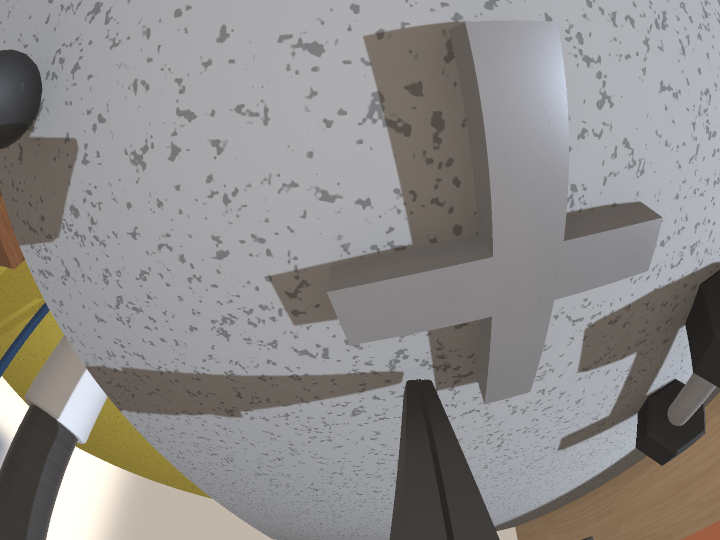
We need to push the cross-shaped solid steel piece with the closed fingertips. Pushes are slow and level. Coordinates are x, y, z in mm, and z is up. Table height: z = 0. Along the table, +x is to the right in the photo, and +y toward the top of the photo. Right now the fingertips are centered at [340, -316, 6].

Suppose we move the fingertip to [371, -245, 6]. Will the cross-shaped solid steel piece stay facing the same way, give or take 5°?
Yes.
